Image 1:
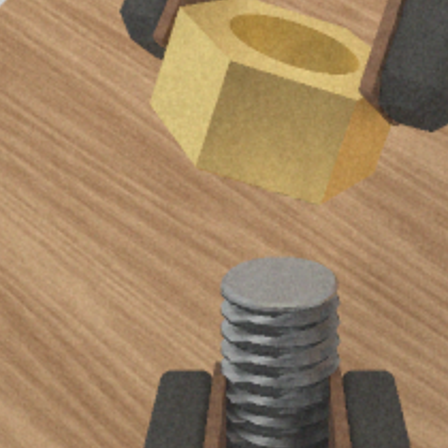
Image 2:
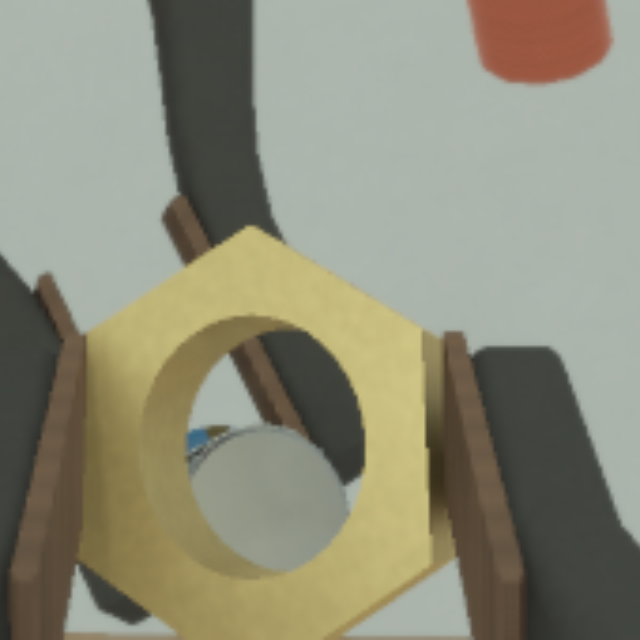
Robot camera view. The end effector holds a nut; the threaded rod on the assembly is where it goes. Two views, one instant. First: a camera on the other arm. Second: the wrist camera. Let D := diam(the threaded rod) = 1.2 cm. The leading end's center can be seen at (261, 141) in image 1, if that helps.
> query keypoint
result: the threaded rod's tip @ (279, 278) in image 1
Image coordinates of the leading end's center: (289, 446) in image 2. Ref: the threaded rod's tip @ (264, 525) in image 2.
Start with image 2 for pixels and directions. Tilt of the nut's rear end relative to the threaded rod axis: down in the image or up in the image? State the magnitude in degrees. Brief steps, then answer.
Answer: Leading end at (289, 446)
10 mm back along its center line: (251, 443)
If it were straight, that would be at (313, 438)
The difference has a component of 4.7 px down in the image
At about 20.73 px/mm, that's 4.7 / 20.73 = 0.2 mm
Its rear end leans asin(0.2 / 10) = 1° that way, so its leading end points up in the image
Answer: 1 degree down
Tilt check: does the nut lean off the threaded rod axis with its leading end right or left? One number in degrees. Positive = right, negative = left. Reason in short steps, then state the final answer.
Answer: Leading end at (289, 446)
10 mm back along its center line: (251, 443)
If it were straight, that would be at (313, 438)
The difference has a component of 61.3 px left
At about 18.2 px/mm, that's 61.3 / 18.2 = 3.4 mm
Its rear end leans asin(3.4 / 10) = 20° that way, so its leading end points right
Answer: 20
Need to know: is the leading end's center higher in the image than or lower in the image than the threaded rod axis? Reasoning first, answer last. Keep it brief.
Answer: Leading end at (289, 446), threaded rod at (264, 525)
Gap along the axis ≈ 14.6 mm
Pushed straight on, it lands at (260, 456)
Its miss has a component of 68.1 px up in the image
Scale that way ≈ 17.36 px/mm
Offset = 68.1 / 17.36 = 3.9 mm
Answer: higher
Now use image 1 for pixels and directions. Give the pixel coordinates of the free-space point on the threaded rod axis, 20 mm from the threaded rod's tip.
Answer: (279, 76)
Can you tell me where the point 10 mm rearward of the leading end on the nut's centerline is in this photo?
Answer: (293, 44)
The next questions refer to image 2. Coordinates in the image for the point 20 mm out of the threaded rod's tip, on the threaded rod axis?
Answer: (307, 522)
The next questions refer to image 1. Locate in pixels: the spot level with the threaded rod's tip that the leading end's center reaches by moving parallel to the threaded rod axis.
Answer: (261, 293)
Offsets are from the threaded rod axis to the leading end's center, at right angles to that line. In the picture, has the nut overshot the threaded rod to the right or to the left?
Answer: It has overshot to the left.
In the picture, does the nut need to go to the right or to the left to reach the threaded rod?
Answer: It needs to go to the right.
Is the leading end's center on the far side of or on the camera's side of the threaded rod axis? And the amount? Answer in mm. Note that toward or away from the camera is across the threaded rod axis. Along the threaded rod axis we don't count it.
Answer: 3.5 mm to the camera's side
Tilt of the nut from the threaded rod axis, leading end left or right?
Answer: left
